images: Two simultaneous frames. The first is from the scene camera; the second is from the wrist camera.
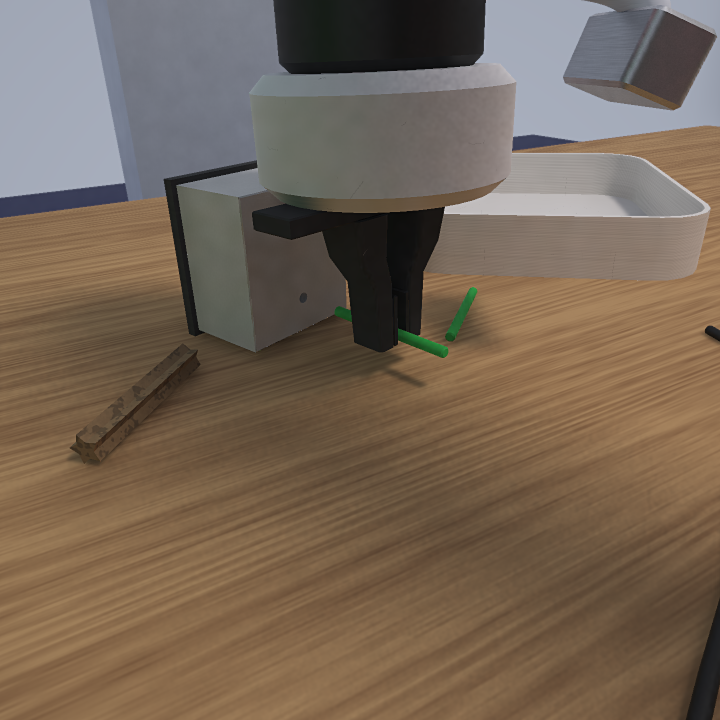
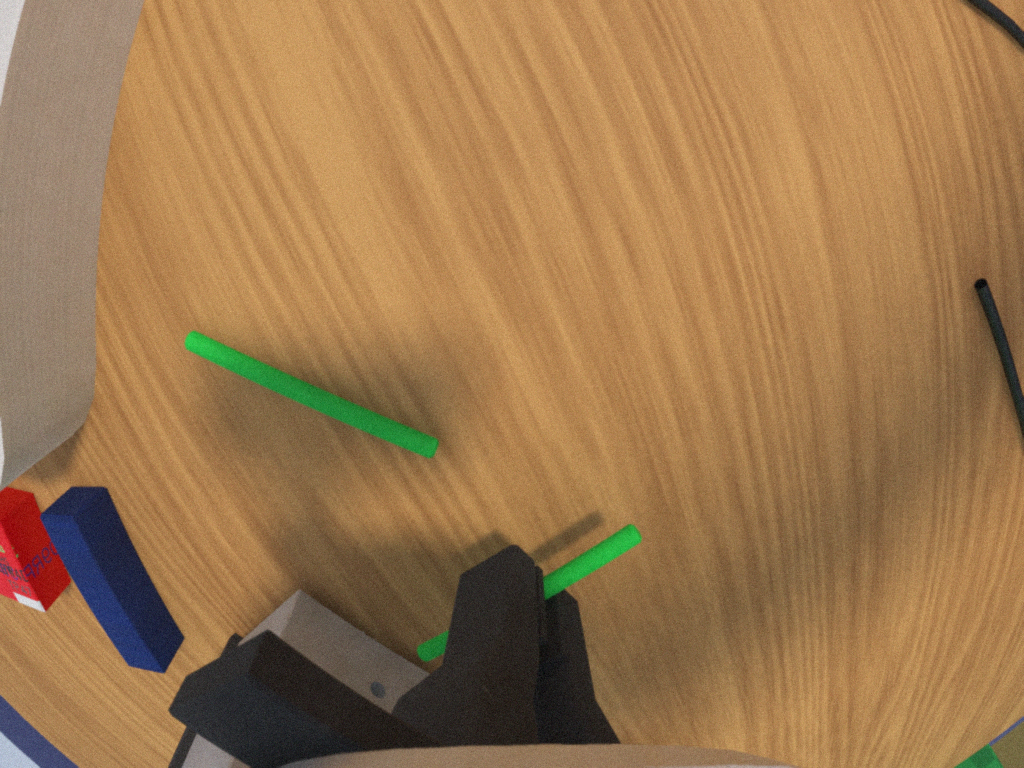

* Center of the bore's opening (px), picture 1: [303, 297]
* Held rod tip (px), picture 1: [337, 310]
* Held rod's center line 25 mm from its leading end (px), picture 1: [382, 328]
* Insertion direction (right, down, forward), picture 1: [-0.77, -0.28, 0.57]
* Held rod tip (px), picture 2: [422, 653]
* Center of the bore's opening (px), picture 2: [378, 689]
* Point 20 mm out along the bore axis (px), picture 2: [431, 658]
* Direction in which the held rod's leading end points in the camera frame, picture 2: [-0.78, 0.59, 0.21]
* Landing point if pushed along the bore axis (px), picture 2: [375, 682]
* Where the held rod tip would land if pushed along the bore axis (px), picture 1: [305, 300]
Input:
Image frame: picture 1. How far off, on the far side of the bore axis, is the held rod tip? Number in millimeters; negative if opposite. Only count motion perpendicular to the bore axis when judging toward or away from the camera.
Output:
1.9
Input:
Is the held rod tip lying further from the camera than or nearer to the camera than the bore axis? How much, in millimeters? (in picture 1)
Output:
Further, 1.9 mm
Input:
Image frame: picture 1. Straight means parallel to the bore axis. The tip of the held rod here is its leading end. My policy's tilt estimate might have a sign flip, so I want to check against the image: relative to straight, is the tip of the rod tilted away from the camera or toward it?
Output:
The tip is tilted away from the camera.
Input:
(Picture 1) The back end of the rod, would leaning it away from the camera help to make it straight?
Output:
Yes
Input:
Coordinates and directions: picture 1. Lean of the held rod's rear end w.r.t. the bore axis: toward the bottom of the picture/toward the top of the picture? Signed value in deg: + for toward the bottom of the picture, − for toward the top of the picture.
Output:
3
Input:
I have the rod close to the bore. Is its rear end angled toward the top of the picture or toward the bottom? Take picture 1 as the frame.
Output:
Bottom
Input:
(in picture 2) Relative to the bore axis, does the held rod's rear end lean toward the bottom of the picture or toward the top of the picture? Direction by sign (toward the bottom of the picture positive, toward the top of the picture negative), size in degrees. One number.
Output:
4
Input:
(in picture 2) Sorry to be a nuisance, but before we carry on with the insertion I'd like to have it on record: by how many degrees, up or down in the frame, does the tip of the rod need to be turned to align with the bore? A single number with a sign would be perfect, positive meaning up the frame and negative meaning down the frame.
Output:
-4°
